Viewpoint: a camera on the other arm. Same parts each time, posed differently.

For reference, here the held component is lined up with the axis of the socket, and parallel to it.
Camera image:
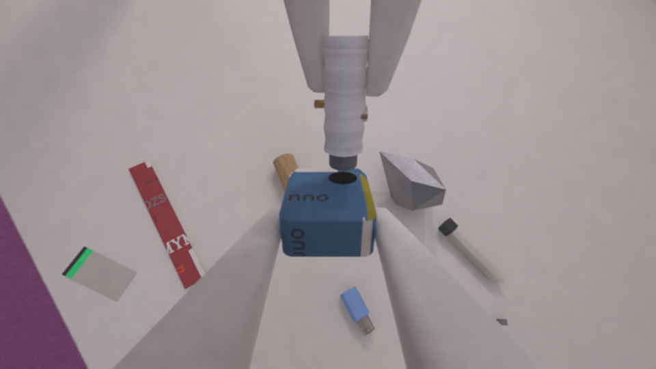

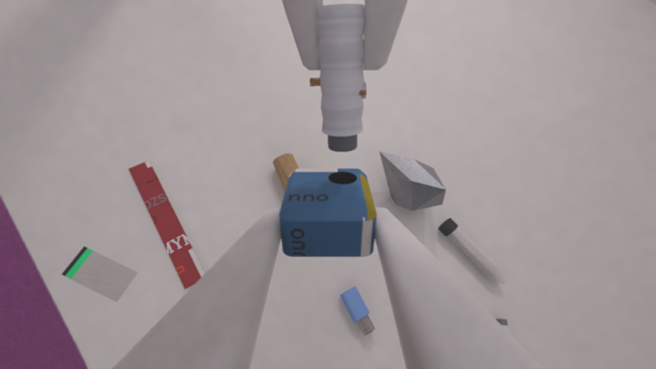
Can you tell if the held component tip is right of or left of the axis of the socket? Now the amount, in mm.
0 mm
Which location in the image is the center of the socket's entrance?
(342, 177)
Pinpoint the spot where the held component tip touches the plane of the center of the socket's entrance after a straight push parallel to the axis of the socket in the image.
(341, 179)

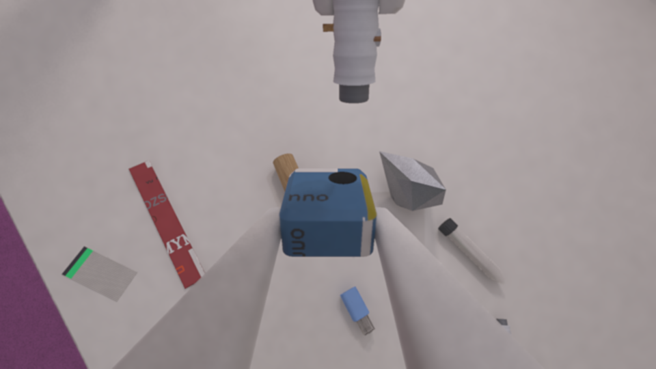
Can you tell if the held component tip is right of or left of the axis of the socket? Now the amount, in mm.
3 mm right
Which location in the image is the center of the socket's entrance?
(342, 177)
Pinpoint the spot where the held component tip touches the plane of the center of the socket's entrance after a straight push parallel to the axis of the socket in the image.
(350, 172)

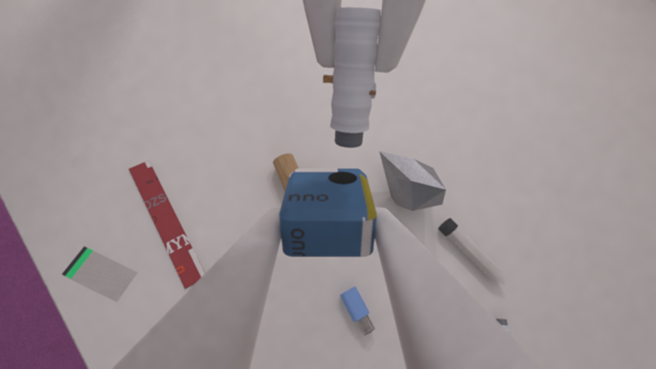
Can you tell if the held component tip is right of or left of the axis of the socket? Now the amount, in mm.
2 mm right
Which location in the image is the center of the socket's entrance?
(342, 177)
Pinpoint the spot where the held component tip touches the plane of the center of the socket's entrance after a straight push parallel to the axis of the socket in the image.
(347, 173)

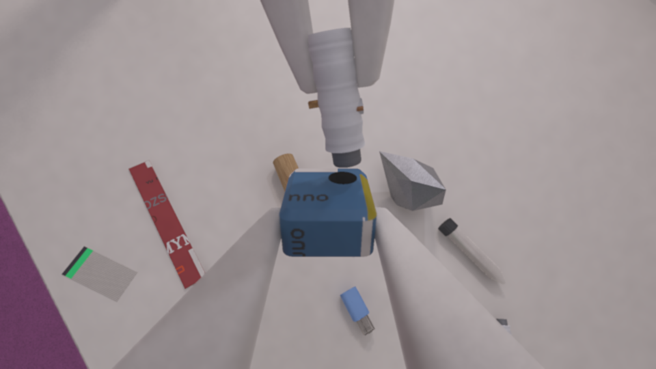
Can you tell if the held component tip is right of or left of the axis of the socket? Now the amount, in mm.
2 mm right
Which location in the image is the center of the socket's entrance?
(342, 177)
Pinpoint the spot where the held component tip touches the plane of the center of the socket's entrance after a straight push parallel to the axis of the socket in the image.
(346, 179)

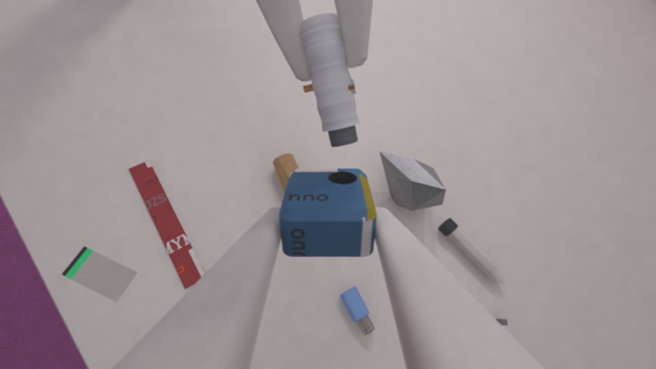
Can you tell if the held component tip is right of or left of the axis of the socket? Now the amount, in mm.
0 mm
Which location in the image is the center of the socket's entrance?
(342, 177)
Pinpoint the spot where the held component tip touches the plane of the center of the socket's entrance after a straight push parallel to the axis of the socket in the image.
(343, 172)

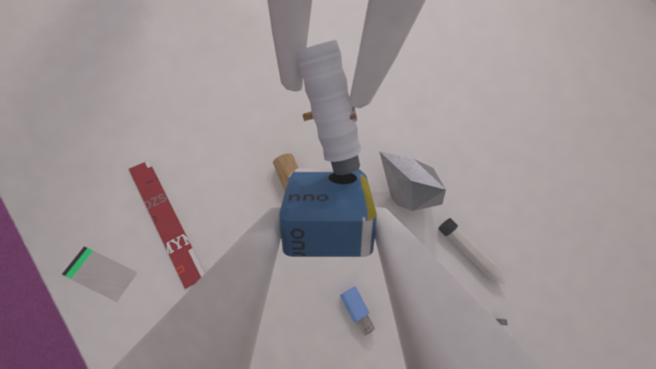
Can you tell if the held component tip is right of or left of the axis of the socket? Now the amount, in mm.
1 mm right
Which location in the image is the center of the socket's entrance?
(342, 177)
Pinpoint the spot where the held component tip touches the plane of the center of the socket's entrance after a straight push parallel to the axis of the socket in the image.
(346, 178)

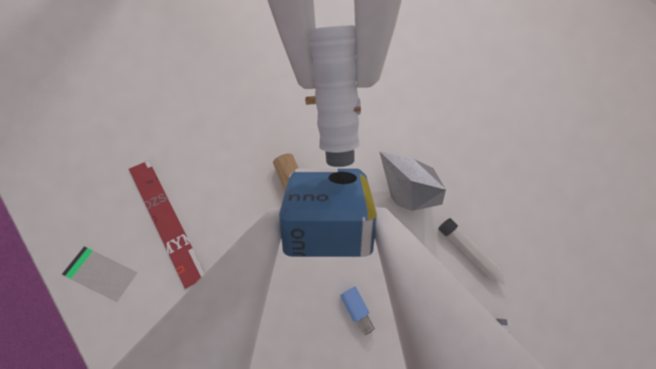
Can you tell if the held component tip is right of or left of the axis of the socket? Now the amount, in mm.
1 mm left
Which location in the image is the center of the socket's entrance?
(342, 177)
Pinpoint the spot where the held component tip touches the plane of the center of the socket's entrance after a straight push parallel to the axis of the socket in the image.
(340, 180)
